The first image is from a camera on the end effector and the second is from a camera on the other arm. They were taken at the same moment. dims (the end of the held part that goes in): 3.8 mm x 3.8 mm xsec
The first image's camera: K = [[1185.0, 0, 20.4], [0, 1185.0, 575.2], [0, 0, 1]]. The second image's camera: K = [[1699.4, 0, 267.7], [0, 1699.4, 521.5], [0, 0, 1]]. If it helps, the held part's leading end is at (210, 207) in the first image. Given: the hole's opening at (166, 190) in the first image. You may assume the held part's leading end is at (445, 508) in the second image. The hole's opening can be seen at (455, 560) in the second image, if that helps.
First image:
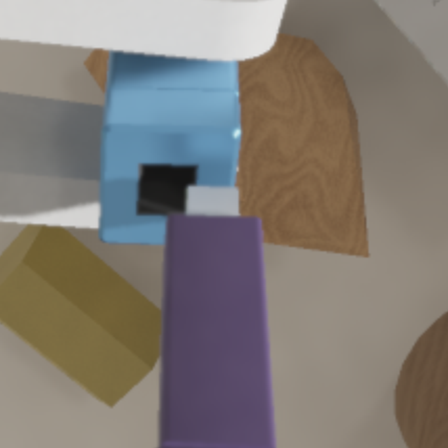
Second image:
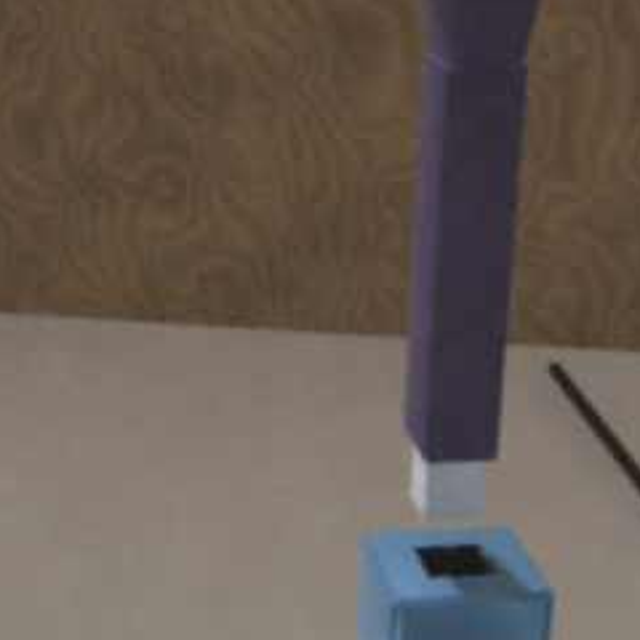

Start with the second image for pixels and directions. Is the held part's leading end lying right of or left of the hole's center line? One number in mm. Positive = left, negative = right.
0.9
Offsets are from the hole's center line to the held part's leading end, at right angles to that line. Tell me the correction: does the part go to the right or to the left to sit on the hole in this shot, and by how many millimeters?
To the right, 0.9 millimeters
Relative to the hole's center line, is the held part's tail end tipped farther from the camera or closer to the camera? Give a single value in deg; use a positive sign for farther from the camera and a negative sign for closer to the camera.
0
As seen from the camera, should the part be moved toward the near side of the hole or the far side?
near
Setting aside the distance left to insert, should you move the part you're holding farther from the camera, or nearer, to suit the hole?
Nearer
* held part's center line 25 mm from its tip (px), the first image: (214, 427)
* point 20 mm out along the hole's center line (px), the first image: (162, 352)
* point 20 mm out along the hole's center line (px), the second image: (475, 261)
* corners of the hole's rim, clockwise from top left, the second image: (416, 548), (478, 544), (495, 573), (431, 576)
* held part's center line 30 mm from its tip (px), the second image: (475, 43)
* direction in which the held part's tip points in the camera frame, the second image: [-0.01, 0.91, 0.42]
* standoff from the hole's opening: 2.2 mm
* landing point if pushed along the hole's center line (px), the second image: (443, 537)
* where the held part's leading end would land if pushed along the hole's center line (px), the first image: (210, 192)
